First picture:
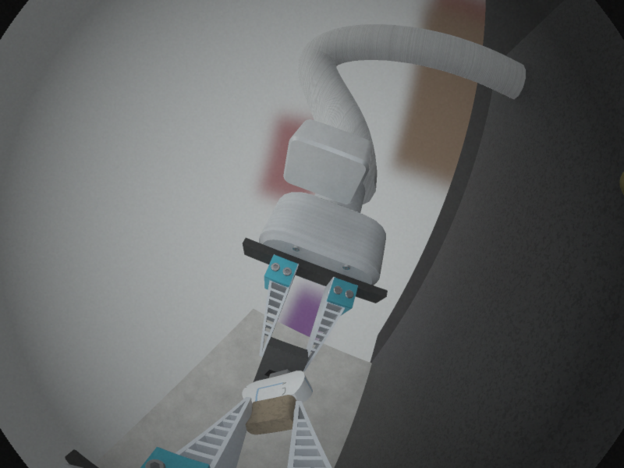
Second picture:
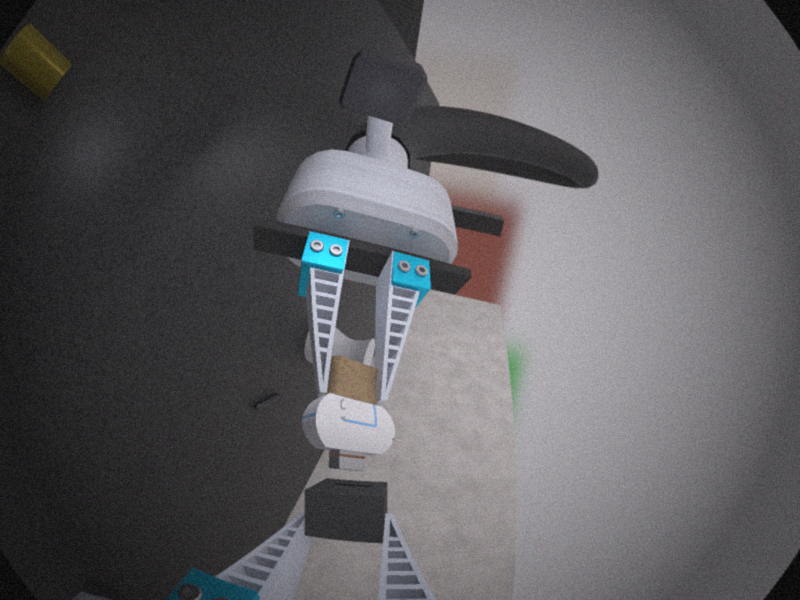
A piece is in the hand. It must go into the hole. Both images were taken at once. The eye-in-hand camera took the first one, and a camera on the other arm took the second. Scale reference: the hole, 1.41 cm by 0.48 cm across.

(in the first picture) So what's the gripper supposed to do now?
Swing the piece's tail end 9.9° toward the camera, pivoting on its tip. Roll it 42.8° clockwise, as seen from its tail end. Shift the piece 1.7 mm left and 4.8 mm away from the camera. Then guide it straight in.
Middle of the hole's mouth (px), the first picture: (277, 375)
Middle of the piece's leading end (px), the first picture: (280, 374)
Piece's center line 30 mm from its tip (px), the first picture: (272, 411)
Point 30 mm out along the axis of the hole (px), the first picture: (270, 403)
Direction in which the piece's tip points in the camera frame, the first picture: [0.00, -0.02, 1.00]
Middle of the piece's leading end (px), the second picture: (348, 469)
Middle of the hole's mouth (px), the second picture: (353, 485)
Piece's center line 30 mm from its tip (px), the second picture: (352, 388)
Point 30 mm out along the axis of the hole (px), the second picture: (355, 404)
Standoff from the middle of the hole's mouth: 6.3 mm
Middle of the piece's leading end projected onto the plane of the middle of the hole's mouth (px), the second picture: (348, 487)
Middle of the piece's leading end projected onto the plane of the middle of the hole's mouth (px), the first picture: (281, 369)
